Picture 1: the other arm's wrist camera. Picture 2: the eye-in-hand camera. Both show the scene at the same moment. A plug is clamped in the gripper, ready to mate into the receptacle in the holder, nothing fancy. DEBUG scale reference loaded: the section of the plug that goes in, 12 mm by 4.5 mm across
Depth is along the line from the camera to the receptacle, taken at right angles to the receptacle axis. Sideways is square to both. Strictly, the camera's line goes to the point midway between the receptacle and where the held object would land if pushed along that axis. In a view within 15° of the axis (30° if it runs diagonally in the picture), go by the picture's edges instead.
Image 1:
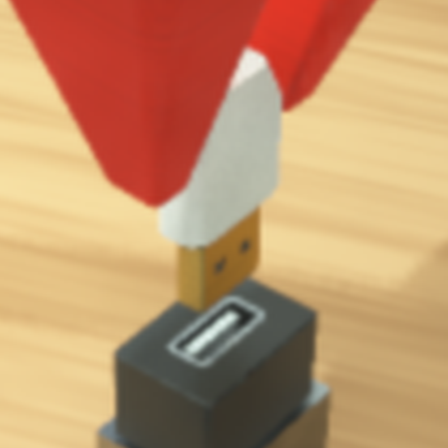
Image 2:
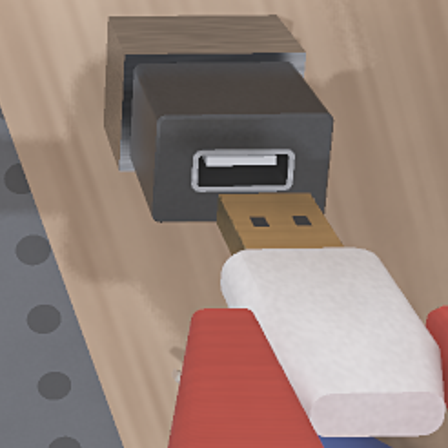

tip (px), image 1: [218, 284]
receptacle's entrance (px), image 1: [217, 330]
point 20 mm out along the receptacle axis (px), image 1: [220, 208]
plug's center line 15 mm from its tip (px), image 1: [220, 189]
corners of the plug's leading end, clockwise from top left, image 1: [175, 300], [232, 255], [260, 268], [203, 314]
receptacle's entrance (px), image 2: [242, 170]
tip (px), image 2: [262, 207]
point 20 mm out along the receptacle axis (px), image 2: [300, 275]
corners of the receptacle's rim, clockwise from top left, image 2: [198, 155], [289, 153], [286, 185], [196, 186]
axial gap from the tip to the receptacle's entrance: 7.8 mm
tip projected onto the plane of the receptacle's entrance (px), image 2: [242, 170]
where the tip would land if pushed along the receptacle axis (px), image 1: [216, 330]

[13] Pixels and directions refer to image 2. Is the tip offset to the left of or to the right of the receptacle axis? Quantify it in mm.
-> 0.0 mm
